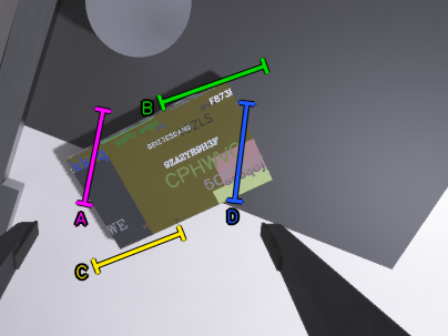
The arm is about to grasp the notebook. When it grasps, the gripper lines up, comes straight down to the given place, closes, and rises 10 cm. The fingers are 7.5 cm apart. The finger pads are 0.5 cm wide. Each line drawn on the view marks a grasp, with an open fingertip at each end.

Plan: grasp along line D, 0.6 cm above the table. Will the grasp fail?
Yes
